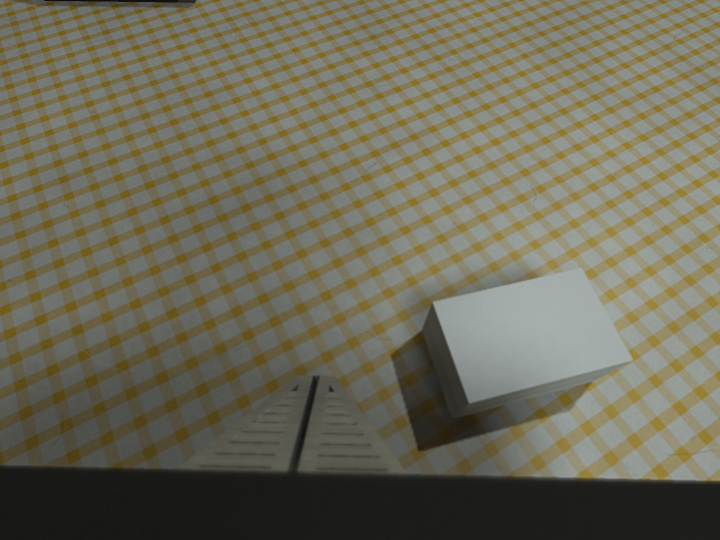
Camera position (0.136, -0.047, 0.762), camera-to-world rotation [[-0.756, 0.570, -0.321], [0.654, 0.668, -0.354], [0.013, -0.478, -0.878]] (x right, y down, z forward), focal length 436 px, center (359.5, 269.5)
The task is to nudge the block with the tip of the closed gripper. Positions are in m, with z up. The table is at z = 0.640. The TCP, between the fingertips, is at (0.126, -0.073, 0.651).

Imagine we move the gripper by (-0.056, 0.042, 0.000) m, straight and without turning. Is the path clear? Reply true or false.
false
